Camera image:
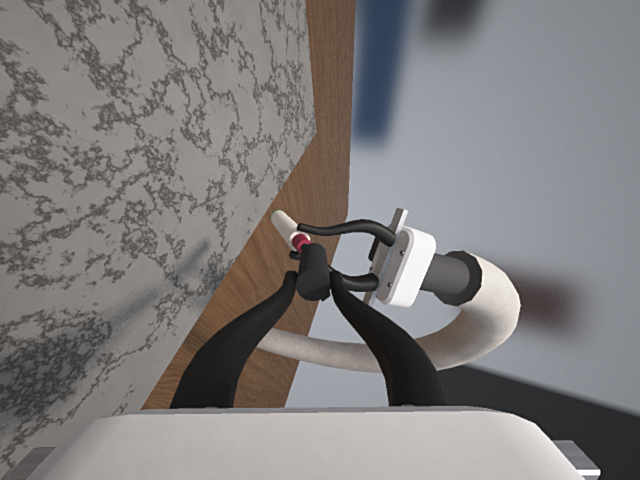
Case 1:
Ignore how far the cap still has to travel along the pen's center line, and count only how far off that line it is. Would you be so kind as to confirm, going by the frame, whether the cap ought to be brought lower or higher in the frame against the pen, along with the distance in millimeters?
Lower, 3.8 mm

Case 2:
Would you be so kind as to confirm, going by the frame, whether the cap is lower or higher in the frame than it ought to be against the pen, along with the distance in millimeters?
Higher, 3.8 mm

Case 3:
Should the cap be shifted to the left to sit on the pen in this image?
No

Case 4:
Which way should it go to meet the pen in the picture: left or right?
Right

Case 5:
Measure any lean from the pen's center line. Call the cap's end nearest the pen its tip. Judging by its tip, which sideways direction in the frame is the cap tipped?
Right
